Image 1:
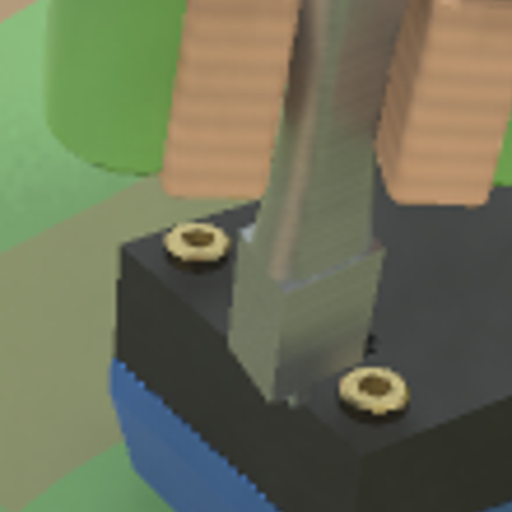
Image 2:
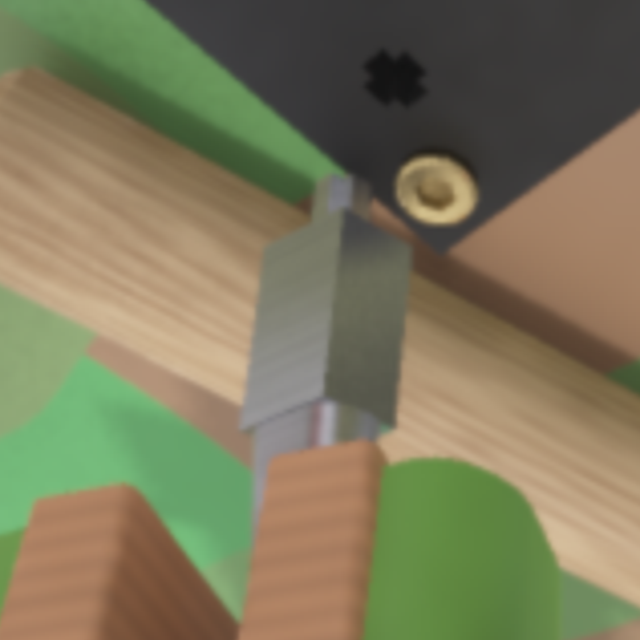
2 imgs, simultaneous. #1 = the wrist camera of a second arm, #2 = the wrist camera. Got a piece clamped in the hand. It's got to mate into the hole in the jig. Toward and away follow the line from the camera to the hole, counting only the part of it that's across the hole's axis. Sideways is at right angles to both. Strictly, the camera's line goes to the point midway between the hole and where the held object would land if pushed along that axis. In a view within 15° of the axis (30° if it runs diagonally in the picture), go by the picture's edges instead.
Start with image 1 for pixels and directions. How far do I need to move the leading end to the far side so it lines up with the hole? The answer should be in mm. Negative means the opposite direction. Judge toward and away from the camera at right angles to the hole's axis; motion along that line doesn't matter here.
10
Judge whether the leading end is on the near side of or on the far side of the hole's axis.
near side
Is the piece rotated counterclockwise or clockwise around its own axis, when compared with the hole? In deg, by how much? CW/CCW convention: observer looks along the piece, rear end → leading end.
clockwise, 3°
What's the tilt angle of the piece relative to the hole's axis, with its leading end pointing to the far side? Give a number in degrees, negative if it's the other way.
20
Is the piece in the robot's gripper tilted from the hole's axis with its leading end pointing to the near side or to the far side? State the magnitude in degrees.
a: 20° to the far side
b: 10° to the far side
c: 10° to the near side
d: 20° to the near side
a
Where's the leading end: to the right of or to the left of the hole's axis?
left
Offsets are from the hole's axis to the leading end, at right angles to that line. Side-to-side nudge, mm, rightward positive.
5 mm
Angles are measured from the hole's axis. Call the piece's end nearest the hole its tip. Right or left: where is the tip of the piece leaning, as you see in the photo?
left
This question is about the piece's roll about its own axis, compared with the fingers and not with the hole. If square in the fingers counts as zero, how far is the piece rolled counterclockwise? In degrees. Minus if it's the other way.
26
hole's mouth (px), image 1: [350, 341]
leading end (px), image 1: [289, 388]
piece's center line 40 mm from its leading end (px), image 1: [335, 94]
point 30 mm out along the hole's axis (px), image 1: [388, 58]
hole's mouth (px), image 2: [395, 79]
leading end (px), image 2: [344, 187]
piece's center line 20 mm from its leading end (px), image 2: [319, 407]
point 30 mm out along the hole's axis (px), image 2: [322, 331]
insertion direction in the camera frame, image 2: [0.05, -0.71, 0.70]
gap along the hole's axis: 1 mm
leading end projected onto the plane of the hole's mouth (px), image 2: [346, 181]
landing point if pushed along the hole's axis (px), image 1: [288, 396]
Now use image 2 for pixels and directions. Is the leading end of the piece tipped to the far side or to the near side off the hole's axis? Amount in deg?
near side, 18°
